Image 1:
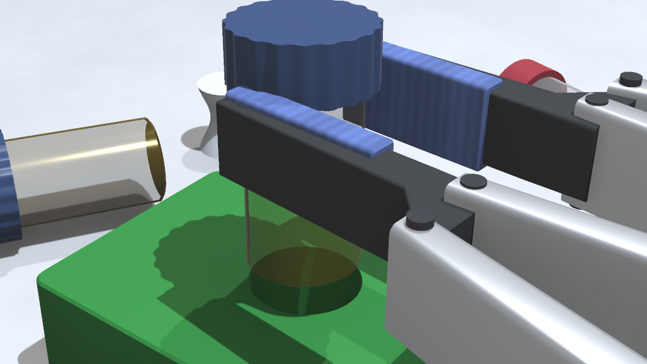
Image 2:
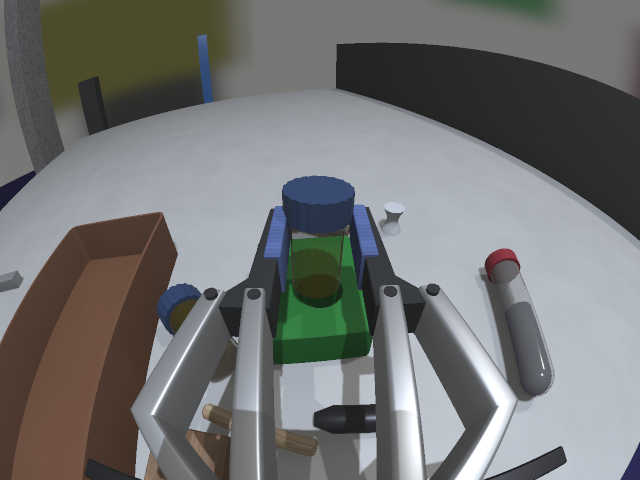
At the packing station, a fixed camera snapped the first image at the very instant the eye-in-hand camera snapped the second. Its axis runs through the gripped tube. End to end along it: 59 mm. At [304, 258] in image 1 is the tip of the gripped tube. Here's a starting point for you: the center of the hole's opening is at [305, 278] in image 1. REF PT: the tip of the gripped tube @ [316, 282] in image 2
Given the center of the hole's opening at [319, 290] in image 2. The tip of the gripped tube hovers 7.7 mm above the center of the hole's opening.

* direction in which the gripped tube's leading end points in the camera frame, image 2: [-0.03, 0.84, 0.55]
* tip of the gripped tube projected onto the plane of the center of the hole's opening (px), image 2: [316, 291]
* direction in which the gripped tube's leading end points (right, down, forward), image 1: [0.00, 0.89, 0.45]
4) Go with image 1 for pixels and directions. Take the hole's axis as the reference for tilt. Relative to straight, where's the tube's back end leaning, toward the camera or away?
It's leaning away from the camera.
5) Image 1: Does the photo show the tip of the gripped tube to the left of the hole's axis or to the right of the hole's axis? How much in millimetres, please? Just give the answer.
0 mm
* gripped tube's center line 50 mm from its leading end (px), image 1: [303, 59]
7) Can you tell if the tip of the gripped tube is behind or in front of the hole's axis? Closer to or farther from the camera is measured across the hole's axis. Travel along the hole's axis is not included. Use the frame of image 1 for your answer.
in front
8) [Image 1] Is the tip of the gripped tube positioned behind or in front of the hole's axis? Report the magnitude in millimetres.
in front, 2 mm
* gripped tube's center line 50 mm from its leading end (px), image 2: [318, 205]
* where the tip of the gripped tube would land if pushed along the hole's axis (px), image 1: [303, 284]
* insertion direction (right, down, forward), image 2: [0.01, 0.80, 0.60]
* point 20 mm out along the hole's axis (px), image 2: [319, 265]
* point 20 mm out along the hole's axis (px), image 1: [307, 209]
